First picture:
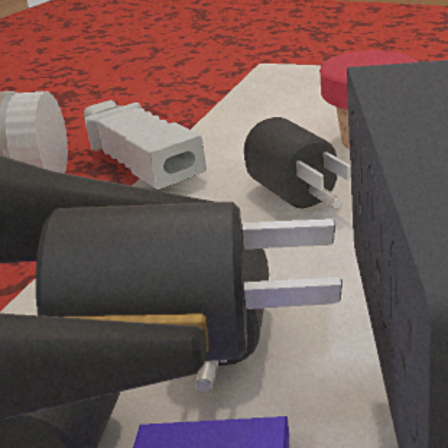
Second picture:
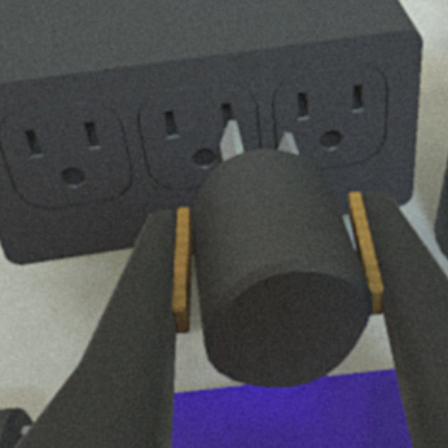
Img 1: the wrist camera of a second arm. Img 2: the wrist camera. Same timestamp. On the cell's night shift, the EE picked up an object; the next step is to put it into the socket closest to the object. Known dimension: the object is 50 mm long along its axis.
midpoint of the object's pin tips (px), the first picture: (336, 275)
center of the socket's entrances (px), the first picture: (377, 245)
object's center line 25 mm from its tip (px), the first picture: (200, 282)
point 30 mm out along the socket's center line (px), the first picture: (226, 259)
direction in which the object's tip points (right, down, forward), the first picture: [0.99, -0.05, 0.13]
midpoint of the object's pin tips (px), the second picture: (248, 157)
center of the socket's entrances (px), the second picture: (201, 138)
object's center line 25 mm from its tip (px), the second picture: (266, 232)
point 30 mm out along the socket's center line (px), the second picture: (213, 231)
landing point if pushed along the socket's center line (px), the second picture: (243, 132)
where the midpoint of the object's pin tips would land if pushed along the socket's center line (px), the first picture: (384, 270)

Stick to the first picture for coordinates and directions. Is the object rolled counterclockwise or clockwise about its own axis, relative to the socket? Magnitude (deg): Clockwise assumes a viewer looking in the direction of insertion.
24 deg clockwise

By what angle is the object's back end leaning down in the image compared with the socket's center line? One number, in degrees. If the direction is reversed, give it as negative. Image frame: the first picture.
-2

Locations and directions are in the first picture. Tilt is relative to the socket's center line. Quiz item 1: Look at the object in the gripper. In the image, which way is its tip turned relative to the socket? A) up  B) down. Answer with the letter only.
B

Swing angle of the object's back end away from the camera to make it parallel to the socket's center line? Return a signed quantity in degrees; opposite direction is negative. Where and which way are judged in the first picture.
3

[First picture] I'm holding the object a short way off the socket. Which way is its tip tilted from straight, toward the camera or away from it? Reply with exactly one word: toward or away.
away

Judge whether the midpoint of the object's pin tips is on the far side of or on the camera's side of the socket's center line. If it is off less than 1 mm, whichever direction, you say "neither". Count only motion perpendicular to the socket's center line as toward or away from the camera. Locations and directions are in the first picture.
camera's side

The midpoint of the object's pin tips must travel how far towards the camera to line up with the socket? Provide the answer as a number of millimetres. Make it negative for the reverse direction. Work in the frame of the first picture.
-8.1

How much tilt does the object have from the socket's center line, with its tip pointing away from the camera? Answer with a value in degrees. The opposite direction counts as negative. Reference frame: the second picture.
3

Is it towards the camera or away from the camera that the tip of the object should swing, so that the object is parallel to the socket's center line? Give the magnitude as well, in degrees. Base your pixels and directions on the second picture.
3 deg towards
